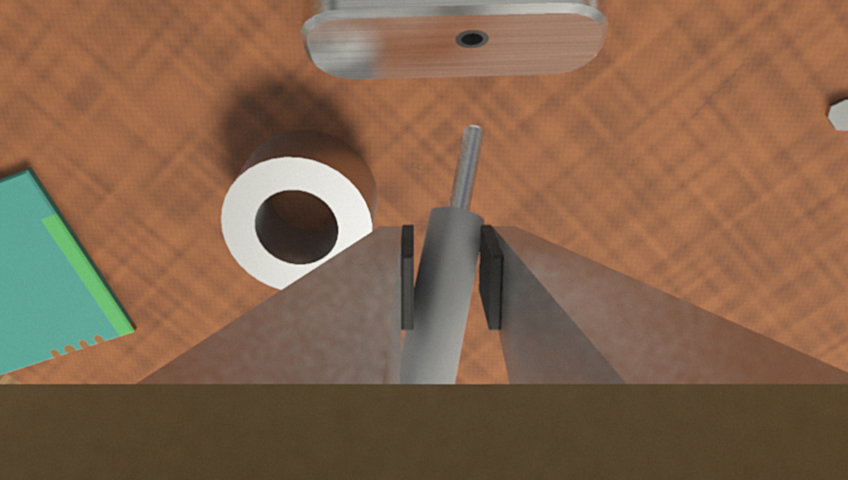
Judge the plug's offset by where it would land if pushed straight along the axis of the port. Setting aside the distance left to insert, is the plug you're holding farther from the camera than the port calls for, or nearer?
Nearer
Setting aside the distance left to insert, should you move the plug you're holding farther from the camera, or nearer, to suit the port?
Farther
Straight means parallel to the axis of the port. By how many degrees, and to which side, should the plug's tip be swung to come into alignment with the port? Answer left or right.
11 degrees, left
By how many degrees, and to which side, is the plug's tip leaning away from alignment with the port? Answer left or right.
11 degrees, right
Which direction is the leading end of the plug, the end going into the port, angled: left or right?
right
